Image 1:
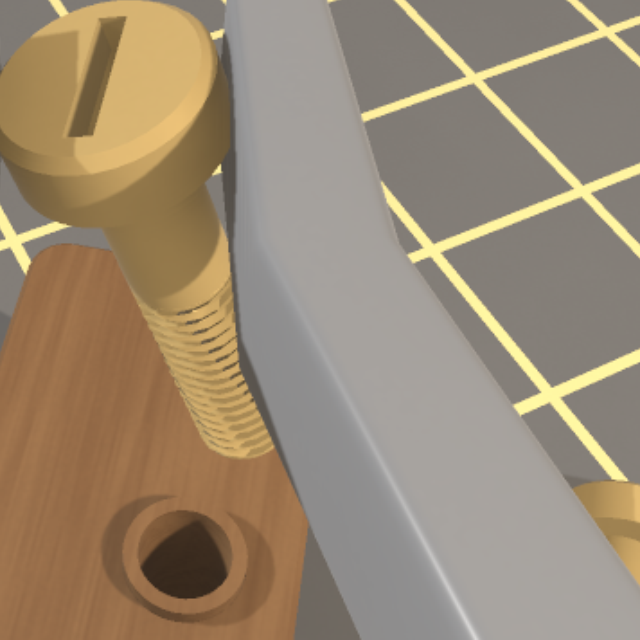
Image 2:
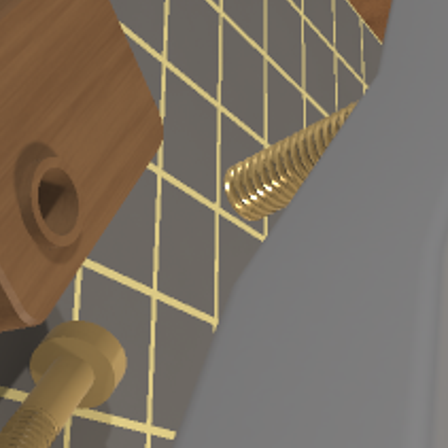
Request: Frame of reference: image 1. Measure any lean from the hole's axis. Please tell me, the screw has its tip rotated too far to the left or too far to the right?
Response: Too far to the right.
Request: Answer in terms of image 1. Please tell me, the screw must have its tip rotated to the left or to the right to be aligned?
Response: To the left.
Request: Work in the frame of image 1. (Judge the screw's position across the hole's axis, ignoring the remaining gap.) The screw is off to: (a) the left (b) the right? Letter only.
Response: b
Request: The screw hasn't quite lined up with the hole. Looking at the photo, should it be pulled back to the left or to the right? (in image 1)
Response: It should be pulled back to the left.
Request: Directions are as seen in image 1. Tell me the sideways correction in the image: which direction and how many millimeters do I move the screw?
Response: Left, 4.9 mm
